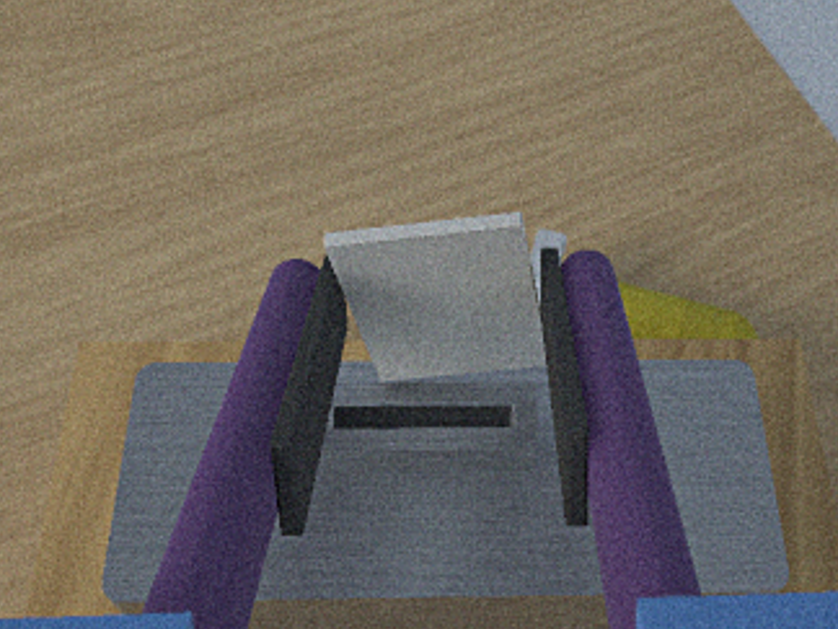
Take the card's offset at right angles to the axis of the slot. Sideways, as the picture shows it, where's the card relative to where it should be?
Too far right

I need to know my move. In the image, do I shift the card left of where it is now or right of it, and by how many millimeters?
Left of it, 6 mm

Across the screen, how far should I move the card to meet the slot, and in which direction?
6 mm to the left

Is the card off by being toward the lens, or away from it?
Away from the lens, 6 mm.

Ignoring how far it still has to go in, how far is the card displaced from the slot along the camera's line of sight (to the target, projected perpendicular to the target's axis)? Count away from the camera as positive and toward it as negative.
+6 mm

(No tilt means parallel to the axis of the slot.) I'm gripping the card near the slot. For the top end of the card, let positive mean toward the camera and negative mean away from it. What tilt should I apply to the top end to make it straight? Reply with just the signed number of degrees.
5.5

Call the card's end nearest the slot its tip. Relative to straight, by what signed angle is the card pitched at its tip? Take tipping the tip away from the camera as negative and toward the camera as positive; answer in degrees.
+5.5°

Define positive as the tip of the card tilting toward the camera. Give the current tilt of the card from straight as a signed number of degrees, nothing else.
5.5

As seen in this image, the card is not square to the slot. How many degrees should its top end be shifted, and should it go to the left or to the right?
10.7 degrees, to the right

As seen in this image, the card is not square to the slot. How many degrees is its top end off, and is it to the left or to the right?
10.7 degrees, to the left
